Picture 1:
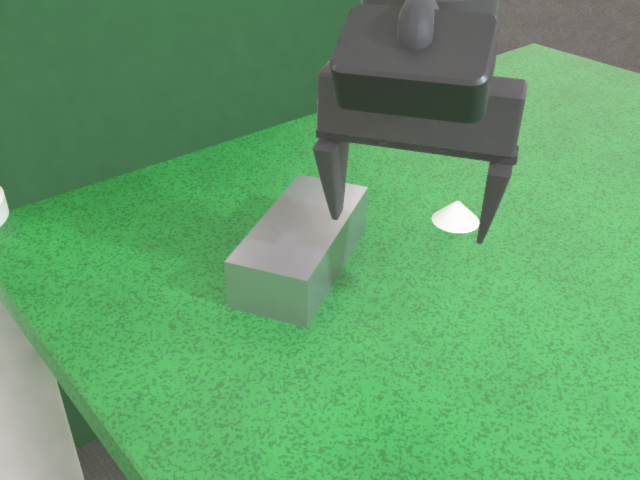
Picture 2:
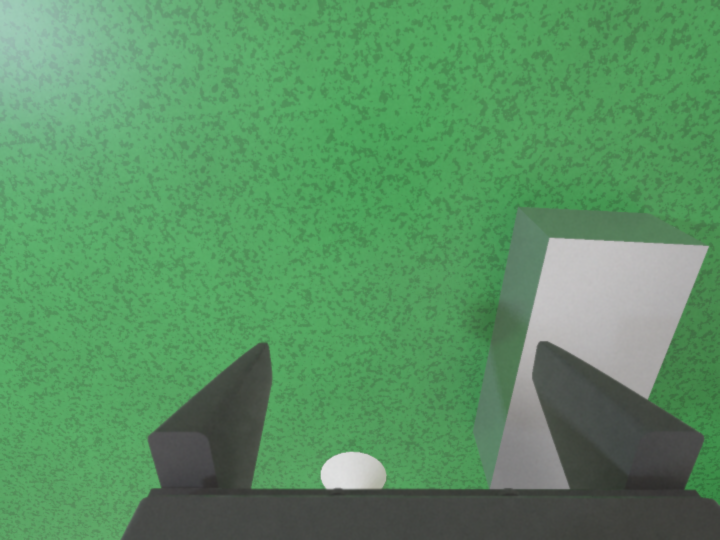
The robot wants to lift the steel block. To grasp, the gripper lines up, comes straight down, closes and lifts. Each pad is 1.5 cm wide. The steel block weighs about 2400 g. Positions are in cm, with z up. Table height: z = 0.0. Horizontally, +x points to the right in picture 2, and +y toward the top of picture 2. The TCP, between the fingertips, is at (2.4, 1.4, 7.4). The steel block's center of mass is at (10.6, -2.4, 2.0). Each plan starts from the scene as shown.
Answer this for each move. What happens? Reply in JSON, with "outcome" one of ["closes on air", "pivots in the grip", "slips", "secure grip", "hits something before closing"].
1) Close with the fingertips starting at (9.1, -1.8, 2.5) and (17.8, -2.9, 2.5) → {"outcome": "hits something before closing"}
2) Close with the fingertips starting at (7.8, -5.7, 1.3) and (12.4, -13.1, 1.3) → {"outcome": "hits something before closing"}
